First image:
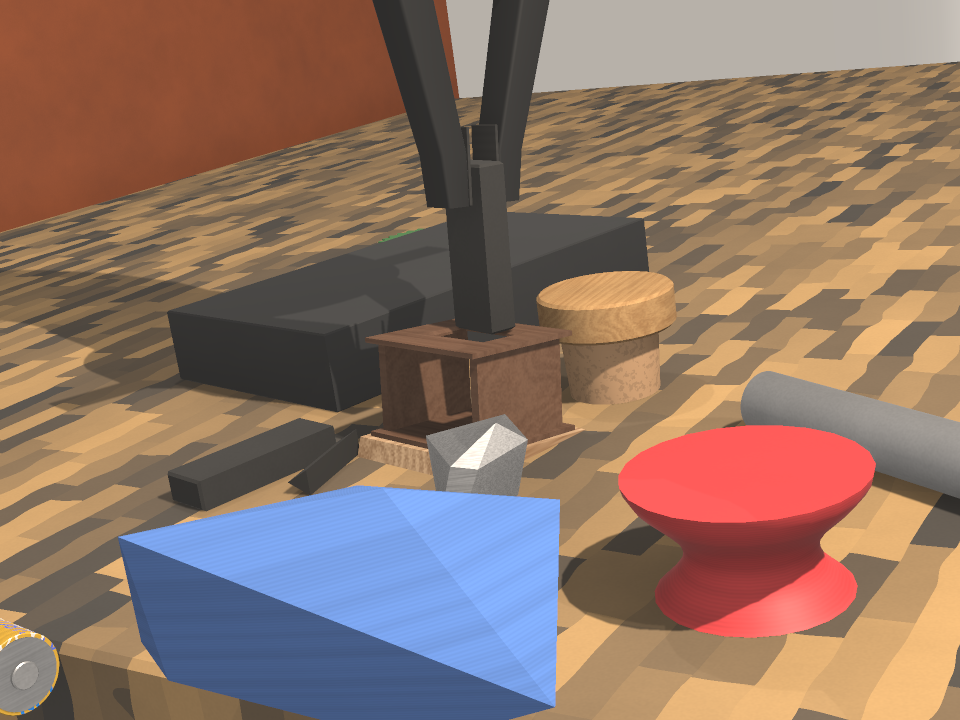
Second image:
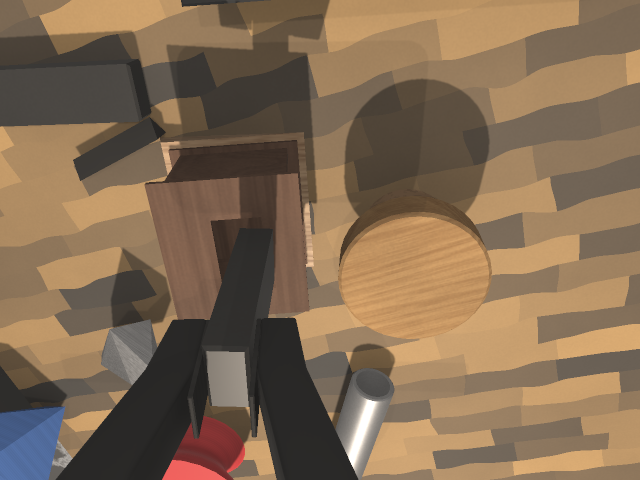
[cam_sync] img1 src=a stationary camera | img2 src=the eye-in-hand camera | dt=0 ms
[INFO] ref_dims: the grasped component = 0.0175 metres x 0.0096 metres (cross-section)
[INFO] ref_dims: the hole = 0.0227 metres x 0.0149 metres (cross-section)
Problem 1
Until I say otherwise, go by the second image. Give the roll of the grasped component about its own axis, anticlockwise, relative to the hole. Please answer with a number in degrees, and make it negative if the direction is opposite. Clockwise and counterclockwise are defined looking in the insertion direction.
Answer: -4
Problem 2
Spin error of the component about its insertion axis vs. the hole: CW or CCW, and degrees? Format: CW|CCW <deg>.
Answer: CW 4
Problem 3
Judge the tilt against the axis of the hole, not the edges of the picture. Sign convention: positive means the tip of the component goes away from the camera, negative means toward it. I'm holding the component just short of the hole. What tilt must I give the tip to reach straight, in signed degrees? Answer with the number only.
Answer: 2
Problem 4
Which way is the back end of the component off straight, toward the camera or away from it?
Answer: Away from the camera, by 2°.
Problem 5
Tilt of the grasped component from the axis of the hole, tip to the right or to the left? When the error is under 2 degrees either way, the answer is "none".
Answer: right
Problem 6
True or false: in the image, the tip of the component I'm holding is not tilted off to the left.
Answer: True
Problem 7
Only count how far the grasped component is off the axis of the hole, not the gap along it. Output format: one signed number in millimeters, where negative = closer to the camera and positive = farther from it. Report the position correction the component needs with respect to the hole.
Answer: 2
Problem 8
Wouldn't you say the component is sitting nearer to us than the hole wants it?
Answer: Yes
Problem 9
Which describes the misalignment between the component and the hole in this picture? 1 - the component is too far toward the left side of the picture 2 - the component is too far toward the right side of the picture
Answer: 2
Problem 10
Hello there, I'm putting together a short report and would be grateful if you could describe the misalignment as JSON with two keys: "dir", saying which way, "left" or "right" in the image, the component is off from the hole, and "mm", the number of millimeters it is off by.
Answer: {"dir": "right", "mm": 5}
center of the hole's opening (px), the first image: [474, 333]
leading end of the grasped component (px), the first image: [485, 328]
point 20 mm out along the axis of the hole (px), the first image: [471, 268]
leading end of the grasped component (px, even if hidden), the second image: [258, 252]
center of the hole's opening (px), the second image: [240, 253]
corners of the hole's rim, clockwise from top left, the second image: [209, 221], [261, 218], [269, 283], [222, 287]
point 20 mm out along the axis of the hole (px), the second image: [233, 291]
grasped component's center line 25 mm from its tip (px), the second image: [246, 302]
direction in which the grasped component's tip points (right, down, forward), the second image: [0.02, -0.50, 0.86]
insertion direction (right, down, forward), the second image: [-0.04, -0.49, 0.87]
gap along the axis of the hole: 1 mm
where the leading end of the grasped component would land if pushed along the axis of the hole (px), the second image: [258, 251]
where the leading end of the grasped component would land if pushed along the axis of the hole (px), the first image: [485, 330]
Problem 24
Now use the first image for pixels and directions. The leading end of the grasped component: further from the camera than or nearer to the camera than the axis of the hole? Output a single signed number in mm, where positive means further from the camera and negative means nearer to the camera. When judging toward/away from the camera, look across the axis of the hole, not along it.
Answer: 4
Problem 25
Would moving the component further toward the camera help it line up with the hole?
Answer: Yes
